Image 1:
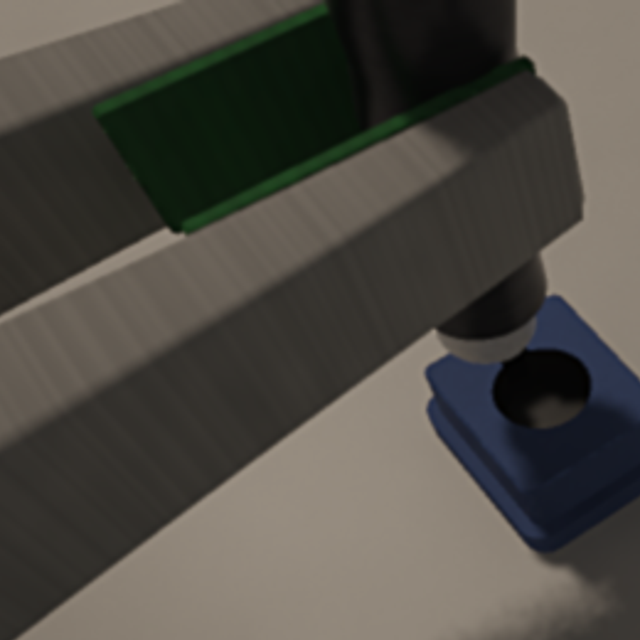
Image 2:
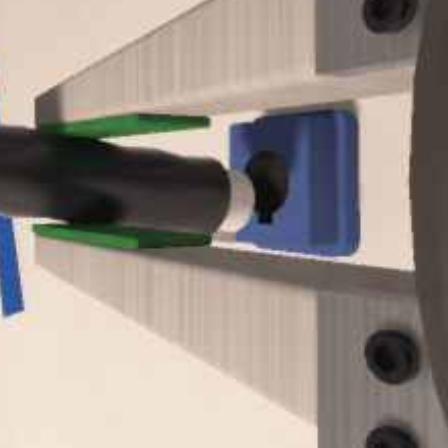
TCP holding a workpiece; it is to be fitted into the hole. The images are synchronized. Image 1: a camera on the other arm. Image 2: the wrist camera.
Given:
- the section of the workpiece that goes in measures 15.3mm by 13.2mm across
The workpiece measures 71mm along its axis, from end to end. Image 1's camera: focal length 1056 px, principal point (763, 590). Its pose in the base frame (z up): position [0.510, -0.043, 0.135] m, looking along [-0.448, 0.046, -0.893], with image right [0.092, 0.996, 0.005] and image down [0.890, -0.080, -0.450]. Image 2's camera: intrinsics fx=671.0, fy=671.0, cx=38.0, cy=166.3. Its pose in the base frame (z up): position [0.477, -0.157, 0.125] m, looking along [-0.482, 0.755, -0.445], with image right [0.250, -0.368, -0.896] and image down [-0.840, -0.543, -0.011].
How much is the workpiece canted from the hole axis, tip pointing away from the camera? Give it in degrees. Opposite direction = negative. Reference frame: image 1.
5

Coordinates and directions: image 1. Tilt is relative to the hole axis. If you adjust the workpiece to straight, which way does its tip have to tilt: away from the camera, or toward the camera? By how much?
Toward the camera, 5 degrees

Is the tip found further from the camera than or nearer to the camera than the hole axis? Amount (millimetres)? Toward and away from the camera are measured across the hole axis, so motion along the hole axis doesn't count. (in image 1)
further, 2.5 mm

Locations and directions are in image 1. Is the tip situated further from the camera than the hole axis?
yes

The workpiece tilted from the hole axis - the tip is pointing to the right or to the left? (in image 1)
left

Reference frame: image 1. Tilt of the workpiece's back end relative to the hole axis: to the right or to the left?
right

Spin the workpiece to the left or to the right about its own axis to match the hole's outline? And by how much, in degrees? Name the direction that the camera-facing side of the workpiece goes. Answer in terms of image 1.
0°

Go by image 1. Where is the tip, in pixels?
(485, 324)

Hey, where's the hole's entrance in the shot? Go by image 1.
(541, 387)

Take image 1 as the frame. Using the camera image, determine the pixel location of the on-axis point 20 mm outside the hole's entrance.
(512, 288)

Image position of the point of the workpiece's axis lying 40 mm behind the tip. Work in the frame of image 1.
(436, 68)

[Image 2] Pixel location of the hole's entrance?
(264, 182)

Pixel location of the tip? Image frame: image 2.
(233, 201)

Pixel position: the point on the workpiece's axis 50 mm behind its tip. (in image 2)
(12, 171)

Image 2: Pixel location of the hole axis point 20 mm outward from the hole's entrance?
(193, 182)

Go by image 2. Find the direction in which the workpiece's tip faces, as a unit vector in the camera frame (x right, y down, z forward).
[0.91, 0.13, 0.39]

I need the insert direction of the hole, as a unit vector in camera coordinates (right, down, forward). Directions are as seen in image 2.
[0.90, 0.01, 0.44]

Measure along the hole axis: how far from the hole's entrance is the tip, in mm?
12.4 mm

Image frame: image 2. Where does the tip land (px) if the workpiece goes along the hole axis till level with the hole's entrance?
(277, 200)

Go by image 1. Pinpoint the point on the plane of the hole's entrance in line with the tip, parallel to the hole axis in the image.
(505, 382)

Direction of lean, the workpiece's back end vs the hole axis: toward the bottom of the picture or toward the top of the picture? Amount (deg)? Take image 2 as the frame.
up, 7°
